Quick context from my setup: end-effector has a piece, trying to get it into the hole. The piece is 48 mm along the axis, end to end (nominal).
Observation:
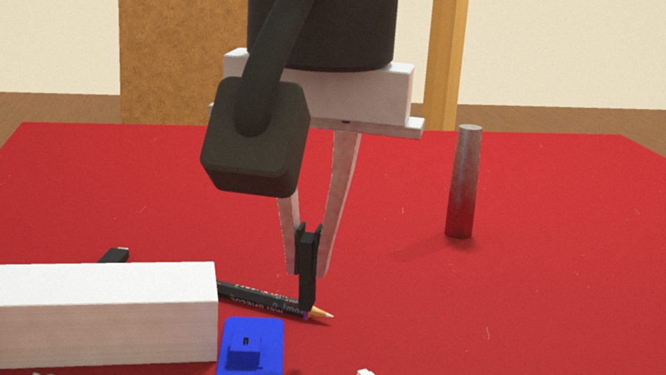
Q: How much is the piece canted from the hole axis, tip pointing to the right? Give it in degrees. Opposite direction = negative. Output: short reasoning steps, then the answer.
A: Tip at x=306, y=316
30 mm back along its center line: x=307, y=268
If it were straight, that would be at x=309, y=266
The difference has a component of 2.2 px to the left
At about 1.86 px/mm, that's 2.2 / 1.86 = 1.2 mm
Its top leans asin(1.2 / 30) = 2° that way, so its tip points to the right
Answer: 2

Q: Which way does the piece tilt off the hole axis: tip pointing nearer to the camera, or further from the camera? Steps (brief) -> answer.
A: If it were straight, the piece would be seen about 63° from end-on
It's seen about 59° from end-on
Its top leans 63 - 59 = 4° nearer to the camera, so its tip points further from the camera
Answer: further

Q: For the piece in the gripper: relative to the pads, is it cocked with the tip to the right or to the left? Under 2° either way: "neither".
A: neither

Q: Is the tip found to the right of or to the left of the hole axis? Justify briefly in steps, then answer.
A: Tip at x=306, y=316, hole at x=245, y=341
Gap along the axis ≈ 15.0 mm
Pushed straight in, it lands at x=305, y=340
Its miss has a component of 59.6 px to the right
Scale that way ≈ 1.81 px/mm
Offset = 59.6 / 1.81 = 32.9 mm
Answer: right
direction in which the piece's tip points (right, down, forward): [-0.02, 0.93, 0.38]
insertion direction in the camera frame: [-0.06, 0.95, 0.31]
